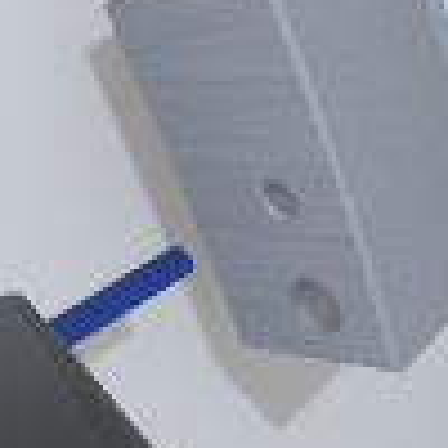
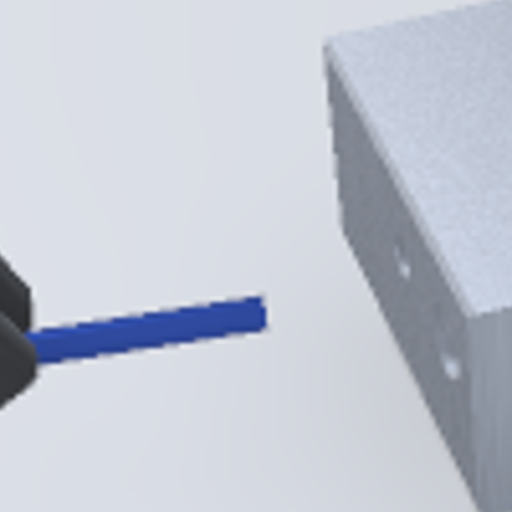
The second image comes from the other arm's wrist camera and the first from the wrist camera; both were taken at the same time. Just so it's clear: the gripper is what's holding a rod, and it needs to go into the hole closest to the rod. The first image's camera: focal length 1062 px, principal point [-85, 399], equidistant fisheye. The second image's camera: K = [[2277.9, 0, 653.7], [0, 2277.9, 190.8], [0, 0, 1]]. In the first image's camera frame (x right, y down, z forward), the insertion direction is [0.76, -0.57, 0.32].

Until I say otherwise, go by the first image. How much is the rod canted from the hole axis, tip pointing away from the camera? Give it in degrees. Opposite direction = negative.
4

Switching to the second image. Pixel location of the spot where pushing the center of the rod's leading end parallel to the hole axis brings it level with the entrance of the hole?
[402, 278]

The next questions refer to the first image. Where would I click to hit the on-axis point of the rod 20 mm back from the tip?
[76, 323]

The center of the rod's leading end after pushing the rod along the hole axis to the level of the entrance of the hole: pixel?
[258, 198]

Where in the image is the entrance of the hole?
[279, 200]

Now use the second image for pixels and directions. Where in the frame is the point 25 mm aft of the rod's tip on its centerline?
[63, 344]

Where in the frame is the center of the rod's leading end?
[264, 312]

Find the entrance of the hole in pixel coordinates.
[400, 254]

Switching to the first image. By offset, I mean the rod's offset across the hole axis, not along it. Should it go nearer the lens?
Yes

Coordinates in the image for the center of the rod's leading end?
[180, 260]

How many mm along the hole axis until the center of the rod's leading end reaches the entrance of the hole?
18 mm

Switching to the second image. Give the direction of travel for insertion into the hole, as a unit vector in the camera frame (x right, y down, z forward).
[0.92, -0.23, 0.30]

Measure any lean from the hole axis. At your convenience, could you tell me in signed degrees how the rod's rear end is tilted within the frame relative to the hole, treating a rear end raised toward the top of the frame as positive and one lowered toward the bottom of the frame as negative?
+6°

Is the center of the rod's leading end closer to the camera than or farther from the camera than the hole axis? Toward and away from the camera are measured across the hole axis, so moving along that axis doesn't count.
farther

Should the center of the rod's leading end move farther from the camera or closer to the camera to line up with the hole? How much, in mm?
closer, 3 mm

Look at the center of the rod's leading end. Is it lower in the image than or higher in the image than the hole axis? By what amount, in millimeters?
lower, 3 mm

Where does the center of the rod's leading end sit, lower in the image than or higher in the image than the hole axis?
lower
